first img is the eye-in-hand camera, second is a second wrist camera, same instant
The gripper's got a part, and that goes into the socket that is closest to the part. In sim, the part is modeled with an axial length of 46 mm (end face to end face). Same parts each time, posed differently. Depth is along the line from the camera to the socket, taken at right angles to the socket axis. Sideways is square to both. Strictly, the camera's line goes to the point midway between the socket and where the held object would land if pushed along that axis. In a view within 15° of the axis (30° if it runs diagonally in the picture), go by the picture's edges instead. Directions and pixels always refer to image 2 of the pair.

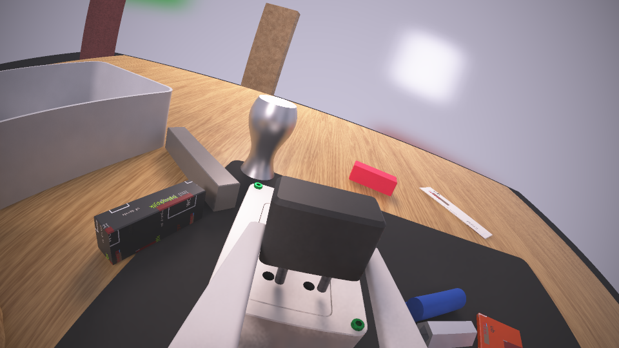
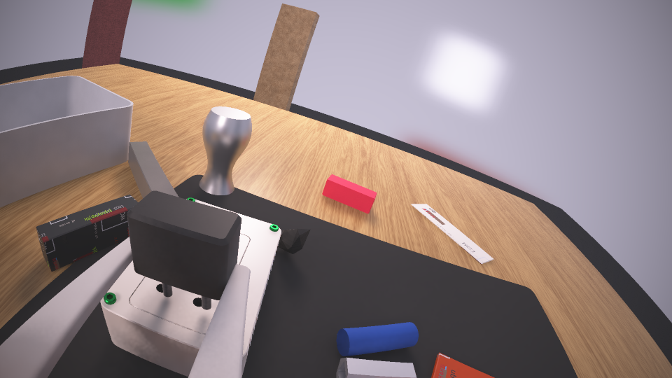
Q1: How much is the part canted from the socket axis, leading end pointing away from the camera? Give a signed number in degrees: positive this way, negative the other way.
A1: -1.5
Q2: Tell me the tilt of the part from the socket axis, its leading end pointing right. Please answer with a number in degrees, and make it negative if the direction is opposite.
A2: 3.3
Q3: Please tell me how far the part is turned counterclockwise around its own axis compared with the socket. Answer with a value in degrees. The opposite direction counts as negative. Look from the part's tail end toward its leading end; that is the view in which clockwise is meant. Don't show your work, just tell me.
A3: 0.0
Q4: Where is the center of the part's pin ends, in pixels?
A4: [186, 300]
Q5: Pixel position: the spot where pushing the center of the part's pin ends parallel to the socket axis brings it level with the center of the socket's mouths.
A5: [186, 303]

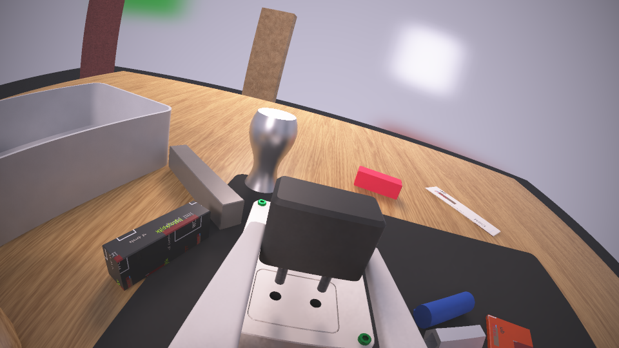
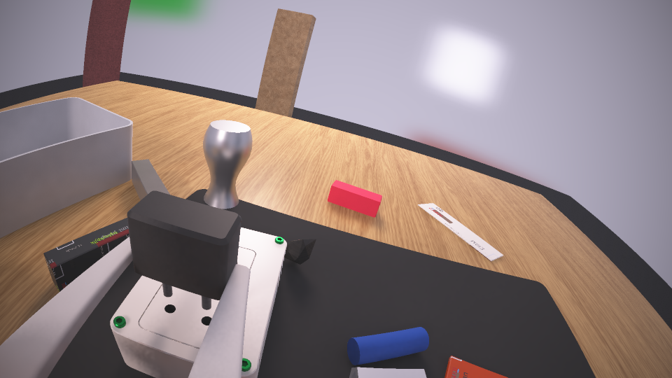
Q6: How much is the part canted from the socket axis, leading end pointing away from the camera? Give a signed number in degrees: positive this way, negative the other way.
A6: 0.0
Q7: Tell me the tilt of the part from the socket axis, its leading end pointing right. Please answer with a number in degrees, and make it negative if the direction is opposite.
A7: 0.0
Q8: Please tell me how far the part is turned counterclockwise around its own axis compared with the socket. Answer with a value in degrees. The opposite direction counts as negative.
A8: 0.0
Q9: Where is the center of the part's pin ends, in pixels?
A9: [187, 300]
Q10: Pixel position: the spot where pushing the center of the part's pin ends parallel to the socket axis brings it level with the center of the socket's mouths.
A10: [188, 314]

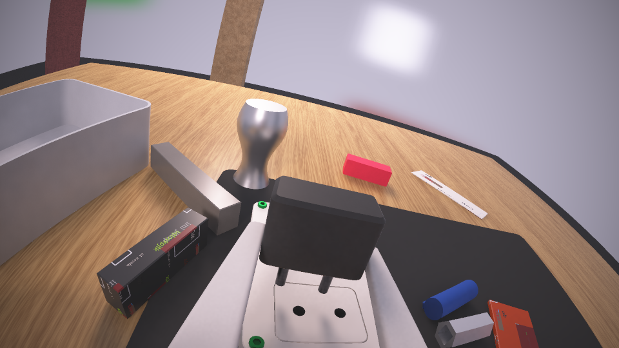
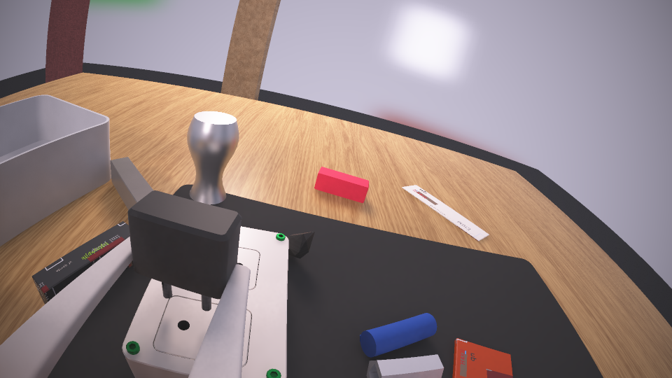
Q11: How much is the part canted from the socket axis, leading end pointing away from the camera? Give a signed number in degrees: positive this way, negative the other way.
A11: -4.6
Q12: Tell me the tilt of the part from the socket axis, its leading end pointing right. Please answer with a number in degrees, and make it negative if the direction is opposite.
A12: -0.9
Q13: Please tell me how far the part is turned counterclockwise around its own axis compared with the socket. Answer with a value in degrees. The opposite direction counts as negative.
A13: -7.3
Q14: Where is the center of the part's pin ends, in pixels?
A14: [186, 302]
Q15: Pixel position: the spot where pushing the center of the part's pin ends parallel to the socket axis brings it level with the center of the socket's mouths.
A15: [187, 311]

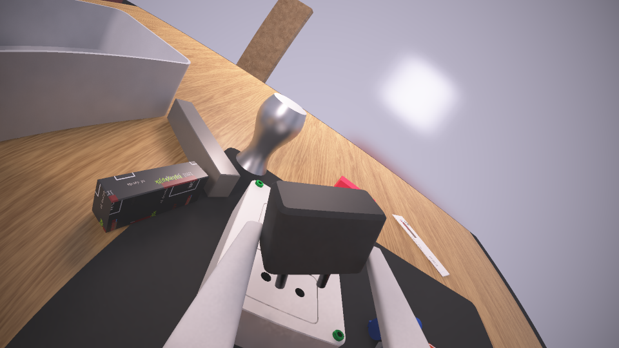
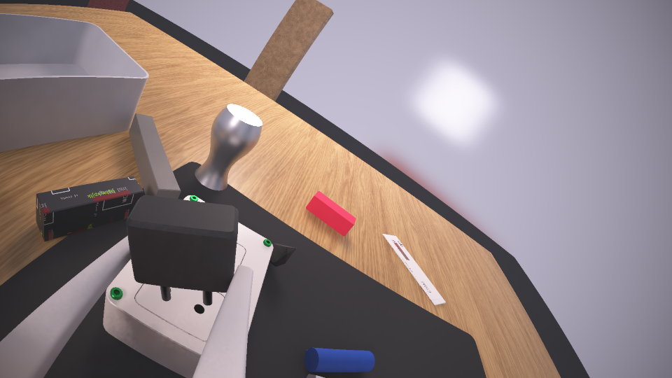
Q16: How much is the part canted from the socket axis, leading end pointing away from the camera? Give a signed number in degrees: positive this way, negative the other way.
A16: -1.2
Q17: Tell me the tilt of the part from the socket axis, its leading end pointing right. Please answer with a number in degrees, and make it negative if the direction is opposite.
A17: 19.6
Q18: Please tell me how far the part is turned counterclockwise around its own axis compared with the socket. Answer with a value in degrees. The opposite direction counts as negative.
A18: 15.2
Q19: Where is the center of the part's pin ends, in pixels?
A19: [186, 300]
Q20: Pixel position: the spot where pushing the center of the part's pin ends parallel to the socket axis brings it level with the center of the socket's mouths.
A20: [180, 313]

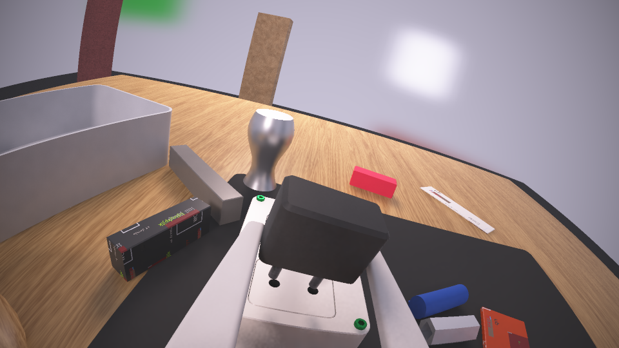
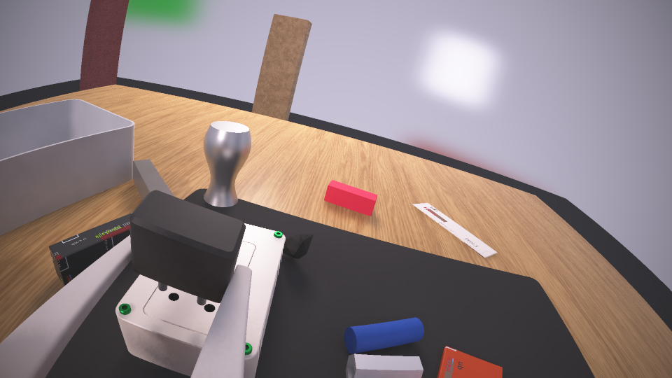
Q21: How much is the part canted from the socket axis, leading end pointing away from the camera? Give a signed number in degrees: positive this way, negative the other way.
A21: 9.2
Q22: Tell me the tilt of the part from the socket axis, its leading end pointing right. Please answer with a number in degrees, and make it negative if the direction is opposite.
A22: -4.7
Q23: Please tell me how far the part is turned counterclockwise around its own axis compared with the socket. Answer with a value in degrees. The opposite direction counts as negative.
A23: 3.4
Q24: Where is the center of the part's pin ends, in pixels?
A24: [181, 295]
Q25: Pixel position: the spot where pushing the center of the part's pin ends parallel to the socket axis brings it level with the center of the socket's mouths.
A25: [182, 309]
